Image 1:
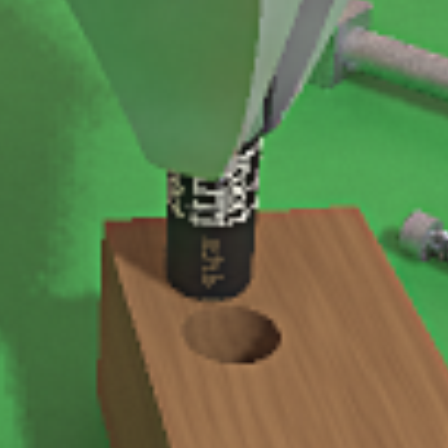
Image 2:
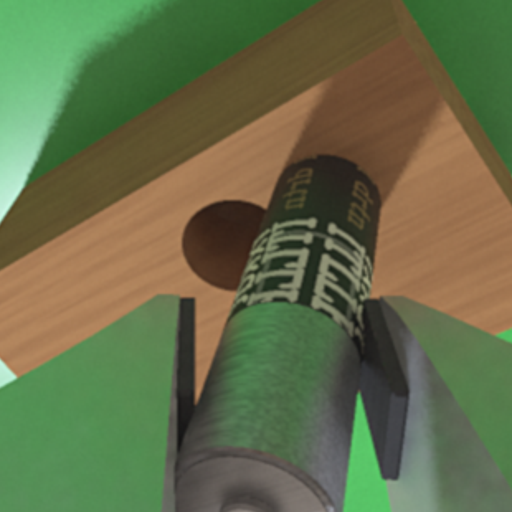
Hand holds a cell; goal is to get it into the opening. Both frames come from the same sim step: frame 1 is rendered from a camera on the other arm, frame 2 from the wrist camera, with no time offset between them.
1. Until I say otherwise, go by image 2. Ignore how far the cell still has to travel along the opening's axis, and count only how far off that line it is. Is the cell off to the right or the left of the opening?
It's off to the right.

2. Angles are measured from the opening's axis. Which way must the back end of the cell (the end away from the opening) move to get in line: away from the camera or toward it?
Toward it

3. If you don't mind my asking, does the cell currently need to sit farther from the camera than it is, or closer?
farther

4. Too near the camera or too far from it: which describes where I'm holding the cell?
Too near the camera.

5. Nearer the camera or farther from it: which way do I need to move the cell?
Farther from it.

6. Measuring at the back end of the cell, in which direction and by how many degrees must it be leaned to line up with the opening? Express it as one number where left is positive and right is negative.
-8°

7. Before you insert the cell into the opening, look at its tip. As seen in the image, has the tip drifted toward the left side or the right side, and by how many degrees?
The right side, 8 degrees
